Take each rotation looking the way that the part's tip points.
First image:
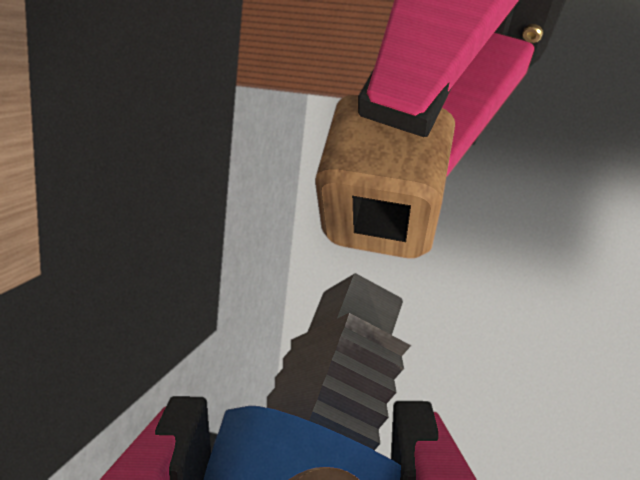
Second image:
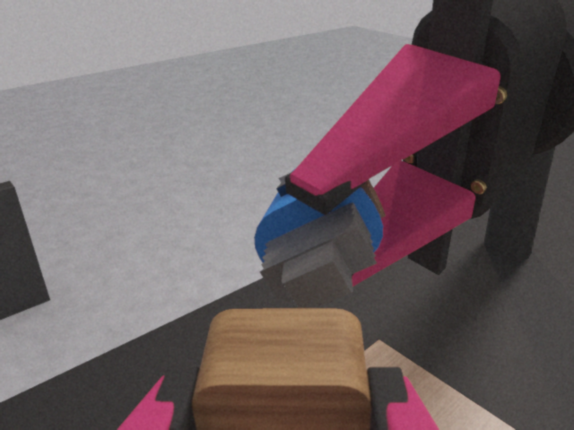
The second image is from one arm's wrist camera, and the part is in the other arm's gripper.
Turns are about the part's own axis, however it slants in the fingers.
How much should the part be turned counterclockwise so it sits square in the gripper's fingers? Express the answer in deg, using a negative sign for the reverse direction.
24.6
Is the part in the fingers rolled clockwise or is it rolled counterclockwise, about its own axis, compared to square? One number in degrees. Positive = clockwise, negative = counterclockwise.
24.6
